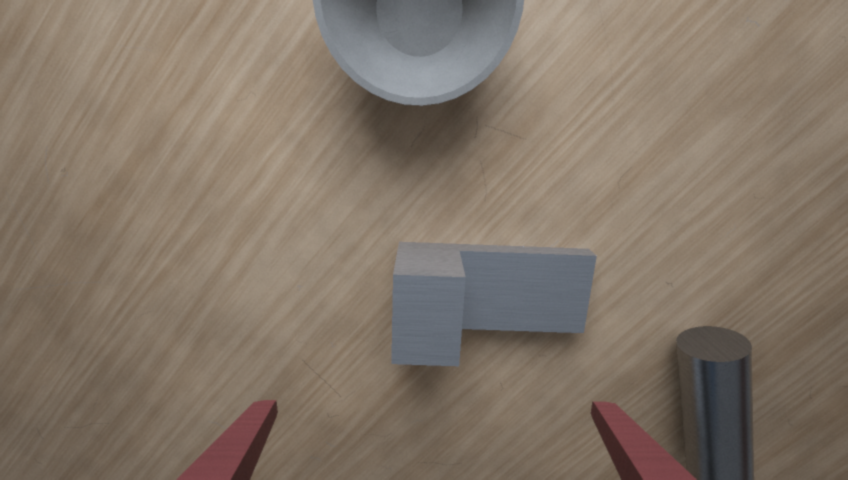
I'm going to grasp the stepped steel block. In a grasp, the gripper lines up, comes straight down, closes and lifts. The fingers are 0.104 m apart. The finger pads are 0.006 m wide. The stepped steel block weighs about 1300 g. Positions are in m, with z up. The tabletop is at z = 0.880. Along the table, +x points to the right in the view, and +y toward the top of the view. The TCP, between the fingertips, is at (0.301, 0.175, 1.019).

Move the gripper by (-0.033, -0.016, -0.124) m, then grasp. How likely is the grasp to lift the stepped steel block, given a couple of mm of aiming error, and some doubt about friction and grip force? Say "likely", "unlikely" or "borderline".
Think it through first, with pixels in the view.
Open fingertips: (291, 293) and (460, 294)
Their height above the table: 0.016 m
Way in: clear.
The fingers overlap it by 0.039 m from their tips.
Width at the pads: 0.036 m
Once gripped, the pads press on it head-on.
Weight: about 1300 g
Center of mass: (462, 295), 0.020 m horizontally from the middle of where it's gripped
The pads can hold that.
Answer: likely
